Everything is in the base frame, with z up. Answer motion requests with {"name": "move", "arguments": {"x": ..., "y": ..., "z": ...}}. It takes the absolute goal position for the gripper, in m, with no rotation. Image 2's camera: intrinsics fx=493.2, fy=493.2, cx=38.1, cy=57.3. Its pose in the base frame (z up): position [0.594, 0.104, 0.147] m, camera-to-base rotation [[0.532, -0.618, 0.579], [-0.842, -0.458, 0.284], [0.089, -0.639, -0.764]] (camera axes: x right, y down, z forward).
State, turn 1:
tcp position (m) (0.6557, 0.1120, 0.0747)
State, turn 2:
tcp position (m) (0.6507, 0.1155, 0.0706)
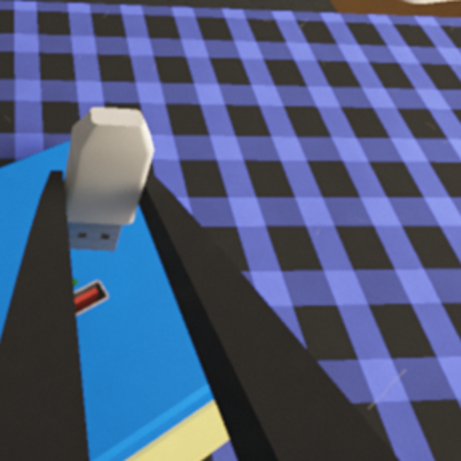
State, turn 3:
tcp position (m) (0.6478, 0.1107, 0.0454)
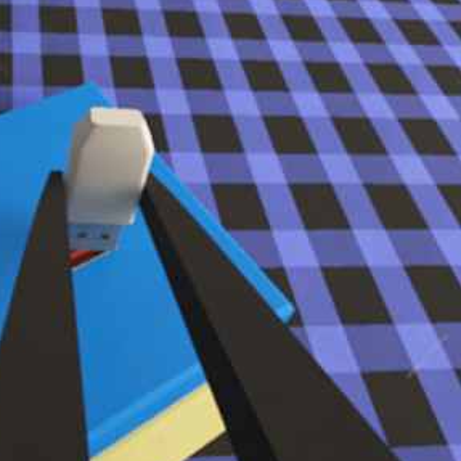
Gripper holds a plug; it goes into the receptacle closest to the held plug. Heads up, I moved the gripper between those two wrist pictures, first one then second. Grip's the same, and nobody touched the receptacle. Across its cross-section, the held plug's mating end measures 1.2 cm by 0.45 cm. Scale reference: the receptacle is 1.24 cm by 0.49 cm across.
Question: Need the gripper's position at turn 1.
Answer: (0.6557, 0.1120, 0.0747)
